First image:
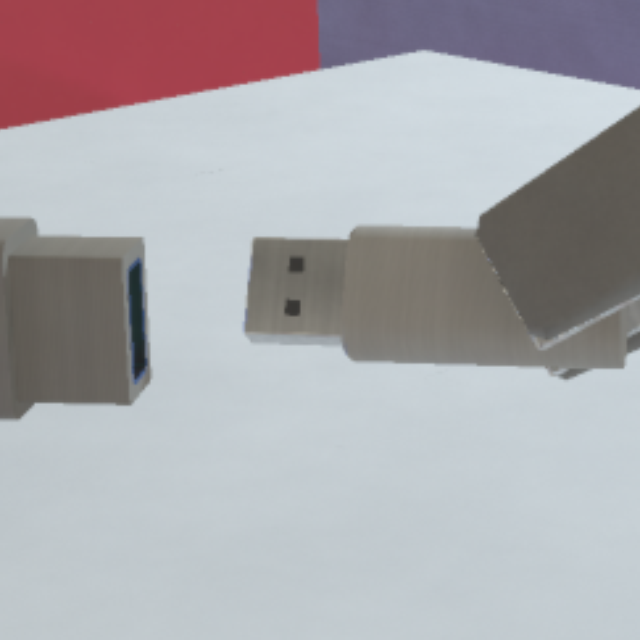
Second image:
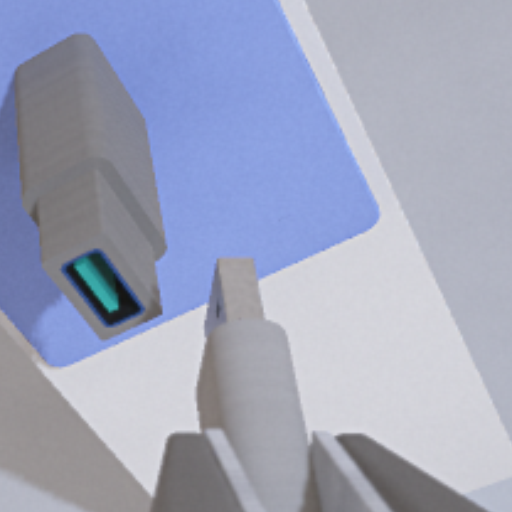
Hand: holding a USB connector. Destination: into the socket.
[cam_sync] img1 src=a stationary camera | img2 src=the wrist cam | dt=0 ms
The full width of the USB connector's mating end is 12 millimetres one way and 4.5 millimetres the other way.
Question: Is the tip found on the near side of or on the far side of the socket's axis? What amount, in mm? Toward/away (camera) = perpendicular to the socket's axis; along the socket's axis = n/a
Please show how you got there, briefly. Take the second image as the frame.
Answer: The second image: tip at (227, 292), socket at (103, 289)
The first image: tip at (251, 290), socket at (136, 320)
Let g be the gap along the axis, d the offset away from the second image's camera, and s the offset to the right in the second image
s ≈ 15.5 mm
In the second image it looks 2.5 mm out along the axis: 0.68 g + 0.73 d - 0.05 s = 2.5
In the first image it looks 13.4 mm out along the axis: 0.97 g - 0.01 d + 0.25 s = 13.4
Solving: g = 9.8 mm, d = -4.6 mm
So: Near side, 4.6 mm
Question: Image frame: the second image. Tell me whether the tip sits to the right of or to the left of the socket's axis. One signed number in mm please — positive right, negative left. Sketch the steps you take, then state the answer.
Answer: Tip at (227, 292), socket at (103, 289)
Gap along the axis ≈ 9.7 mm
Pushed straight in, it lands at (217, 241)
Its miss has a component of 119.7 px right
Scale that way ≈ 7.71 px/mm
Offset = 119.7 / 7.71 = 15.5 mm
So: 15.5
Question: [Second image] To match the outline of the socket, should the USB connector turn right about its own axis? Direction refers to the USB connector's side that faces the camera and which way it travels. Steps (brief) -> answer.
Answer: Across its tip, its midline runs from (209, 292) to (245, 293)
Matched to the socket, that would run from (211, 300) to (244, 285)
So it's rolled about 33° right
So: No
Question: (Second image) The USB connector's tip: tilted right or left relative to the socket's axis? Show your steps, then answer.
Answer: Tip at (227, 292)
30 mm back along its center line: (259, 483)
If it were straight, that would be at (266, 480)
The difference has a component of 7.3 px left
At about 9.27 px/mm, that's 7.3 / 9.27 = 0.8 mm
Its back end leans asin(0.8 / 30) = 2° that way, so its tip points right
So: Right
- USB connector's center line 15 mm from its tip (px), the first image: (375, 293)
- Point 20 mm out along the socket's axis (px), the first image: (311, 324)
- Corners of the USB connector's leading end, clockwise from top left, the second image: (216, 256), (254, 256), (238, 327), (202, 327)
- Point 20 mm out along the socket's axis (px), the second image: (116, 400)
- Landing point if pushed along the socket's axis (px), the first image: (171, 288)
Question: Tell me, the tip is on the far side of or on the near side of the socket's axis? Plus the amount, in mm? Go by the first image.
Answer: Far side, 15.7 mm
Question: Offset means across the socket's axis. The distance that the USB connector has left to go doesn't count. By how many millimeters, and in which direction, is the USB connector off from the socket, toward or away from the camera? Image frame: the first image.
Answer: 15.7 mm away from the camera
